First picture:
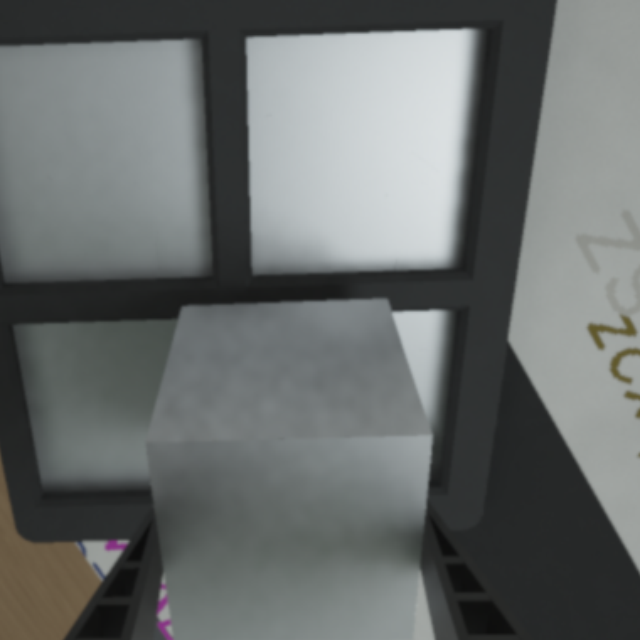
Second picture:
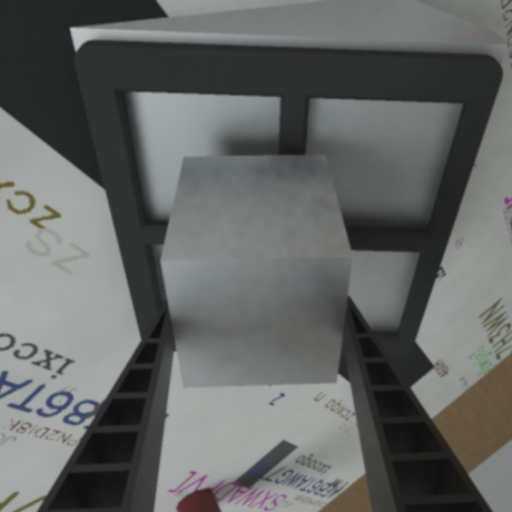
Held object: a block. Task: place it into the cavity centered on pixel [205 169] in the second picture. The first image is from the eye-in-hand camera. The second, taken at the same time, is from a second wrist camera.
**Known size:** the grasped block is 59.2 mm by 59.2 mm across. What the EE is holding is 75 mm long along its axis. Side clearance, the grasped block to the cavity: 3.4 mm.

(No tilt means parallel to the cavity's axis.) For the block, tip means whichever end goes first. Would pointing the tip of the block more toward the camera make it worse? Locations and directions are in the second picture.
No

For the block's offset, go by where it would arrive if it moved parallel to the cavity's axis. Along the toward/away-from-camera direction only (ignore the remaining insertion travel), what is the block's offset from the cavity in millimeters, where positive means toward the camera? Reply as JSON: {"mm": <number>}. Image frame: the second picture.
{"mm": -10.7}

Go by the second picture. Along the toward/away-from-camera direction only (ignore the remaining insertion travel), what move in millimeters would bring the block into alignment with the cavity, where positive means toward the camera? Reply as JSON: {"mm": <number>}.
{"mm": 10.7}

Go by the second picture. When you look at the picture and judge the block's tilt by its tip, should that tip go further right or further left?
The tip should go further right.

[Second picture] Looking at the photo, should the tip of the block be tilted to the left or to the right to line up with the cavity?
To the right.

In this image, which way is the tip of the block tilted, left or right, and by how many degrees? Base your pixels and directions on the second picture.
Left, 2 degrees

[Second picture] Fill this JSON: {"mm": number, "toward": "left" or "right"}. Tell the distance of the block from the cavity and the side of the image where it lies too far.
{"mm": 25.7, "toward": "right"}

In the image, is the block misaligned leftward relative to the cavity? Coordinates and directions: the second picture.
No
